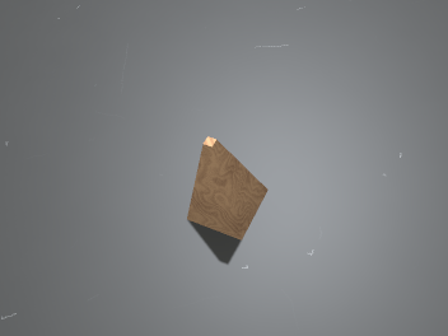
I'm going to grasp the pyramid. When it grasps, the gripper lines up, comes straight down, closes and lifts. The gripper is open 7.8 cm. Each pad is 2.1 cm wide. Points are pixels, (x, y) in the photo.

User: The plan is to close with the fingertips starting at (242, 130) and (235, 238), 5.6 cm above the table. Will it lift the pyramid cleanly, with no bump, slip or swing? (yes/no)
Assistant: no
